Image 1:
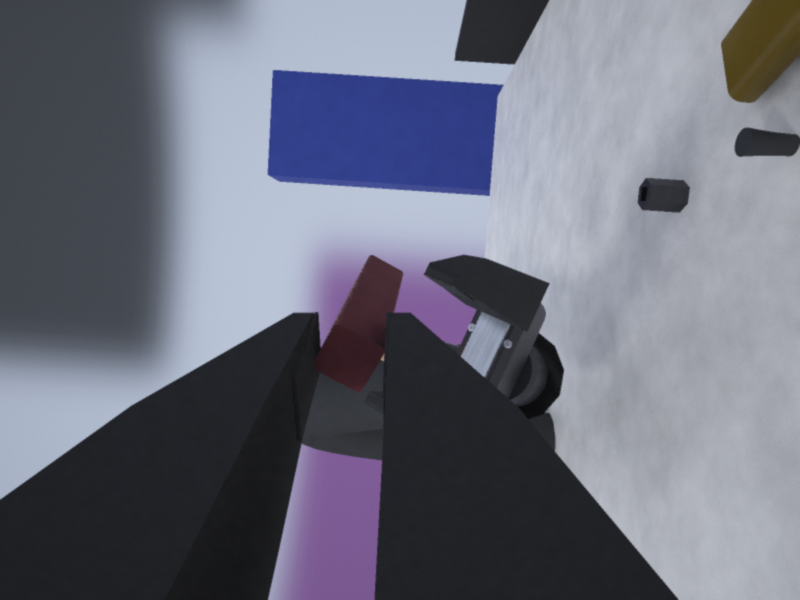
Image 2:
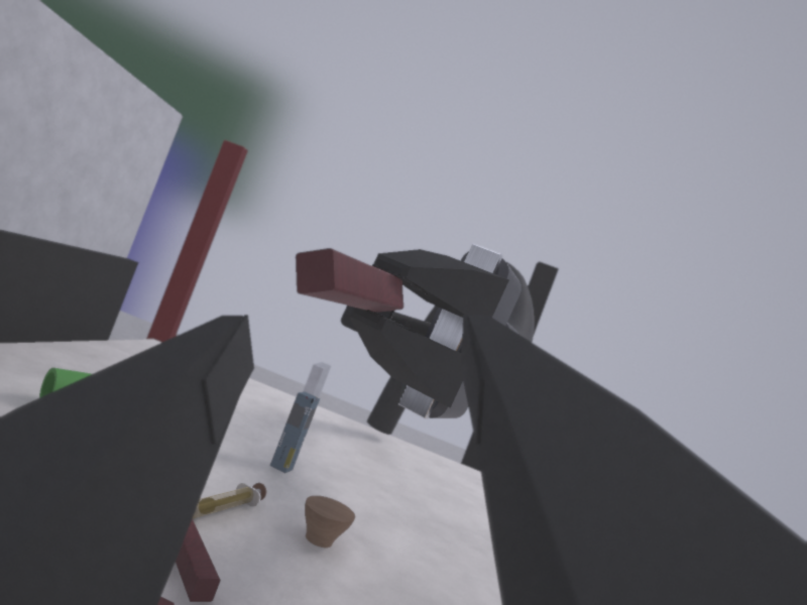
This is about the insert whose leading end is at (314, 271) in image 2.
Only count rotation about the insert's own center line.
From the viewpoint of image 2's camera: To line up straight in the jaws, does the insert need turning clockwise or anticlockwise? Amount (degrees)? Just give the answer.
clockwise, 28.8 deg

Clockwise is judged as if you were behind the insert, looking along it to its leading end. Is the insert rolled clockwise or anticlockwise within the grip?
clockwise
